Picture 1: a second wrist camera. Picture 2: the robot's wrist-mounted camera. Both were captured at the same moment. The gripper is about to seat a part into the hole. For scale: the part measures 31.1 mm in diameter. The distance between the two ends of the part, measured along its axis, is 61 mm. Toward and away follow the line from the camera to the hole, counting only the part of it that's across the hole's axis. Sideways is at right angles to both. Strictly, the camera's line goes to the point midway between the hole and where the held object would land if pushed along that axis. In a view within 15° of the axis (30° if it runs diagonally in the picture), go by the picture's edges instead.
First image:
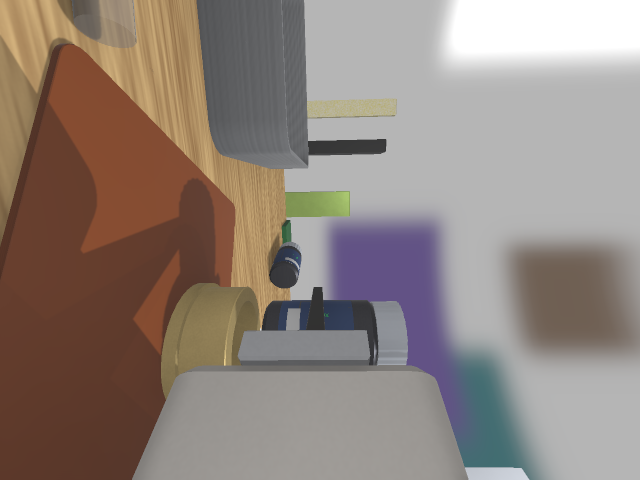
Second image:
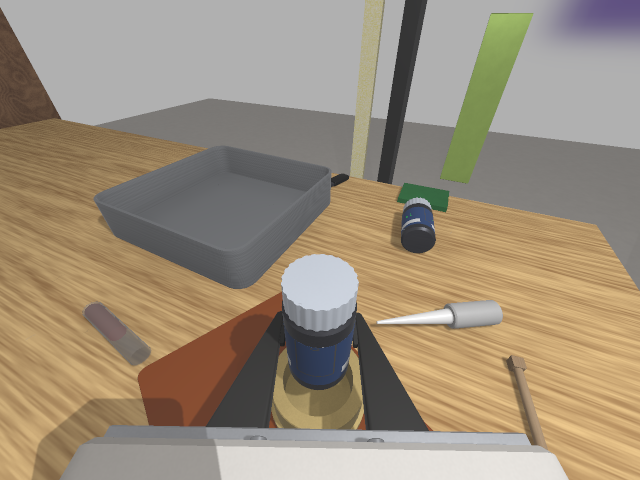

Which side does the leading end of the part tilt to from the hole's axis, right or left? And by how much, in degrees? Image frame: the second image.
0°

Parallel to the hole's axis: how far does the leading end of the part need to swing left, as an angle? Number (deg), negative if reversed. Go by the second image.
0

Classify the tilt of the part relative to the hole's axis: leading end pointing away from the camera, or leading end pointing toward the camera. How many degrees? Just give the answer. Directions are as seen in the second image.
0°
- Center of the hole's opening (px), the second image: [318, 376]
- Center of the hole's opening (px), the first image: [246, 342]
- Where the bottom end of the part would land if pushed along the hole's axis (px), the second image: [318, 369]
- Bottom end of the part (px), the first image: [268, 334]
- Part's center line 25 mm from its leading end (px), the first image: [321, 334]
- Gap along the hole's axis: 9 mm
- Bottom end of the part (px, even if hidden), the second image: [318, 360]

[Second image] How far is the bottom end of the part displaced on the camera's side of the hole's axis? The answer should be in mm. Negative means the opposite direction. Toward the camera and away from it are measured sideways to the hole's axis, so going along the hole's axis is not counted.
-4

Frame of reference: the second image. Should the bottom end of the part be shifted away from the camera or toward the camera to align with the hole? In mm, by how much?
4 mm toward
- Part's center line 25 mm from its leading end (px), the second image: [318, 332]
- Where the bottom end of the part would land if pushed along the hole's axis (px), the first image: [248, 334]
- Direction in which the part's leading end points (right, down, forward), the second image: [-0.01, 0.79, 0.61]
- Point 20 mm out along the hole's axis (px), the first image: [289, 342]

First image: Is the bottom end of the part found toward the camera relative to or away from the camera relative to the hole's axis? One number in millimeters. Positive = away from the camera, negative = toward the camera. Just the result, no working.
2
